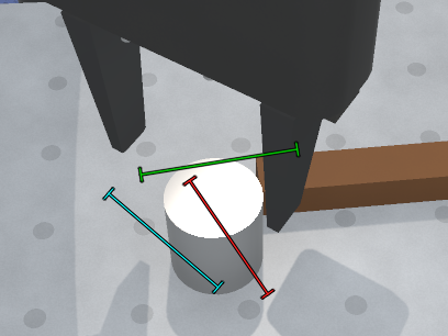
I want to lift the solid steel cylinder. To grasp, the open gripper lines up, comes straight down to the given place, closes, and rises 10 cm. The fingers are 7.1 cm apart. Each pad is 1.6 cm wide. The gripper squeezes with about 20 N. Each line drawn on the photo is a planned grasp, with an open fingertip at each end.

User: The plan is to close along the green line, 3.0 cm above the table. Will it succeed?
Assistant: No.
